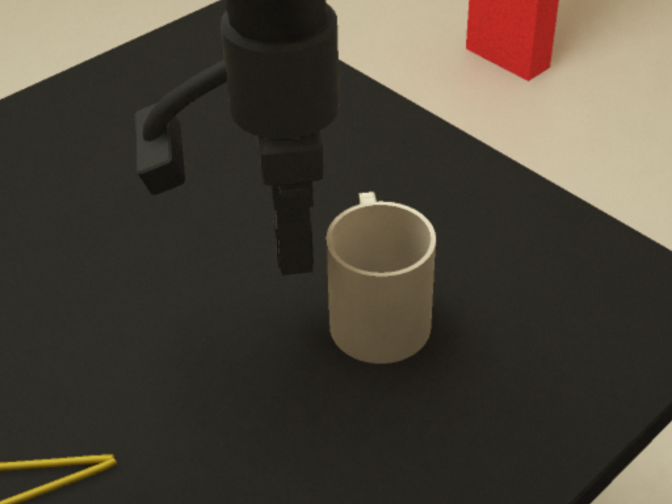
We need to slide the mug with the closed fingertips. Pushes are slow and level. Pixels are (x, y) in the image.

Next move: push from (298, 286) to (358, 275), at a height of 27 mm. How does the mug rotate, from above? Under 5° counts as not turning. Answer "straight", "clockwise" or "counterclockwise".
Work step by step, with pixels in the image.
In the image, it goes mostly right.
The center of mass is at (379, 283). Projected to the push's height, it's at (379, 295).
The push's line passes above the center of mass.
Pushing right, above the center of mass, turns it clockwise.
Answer: clockwise
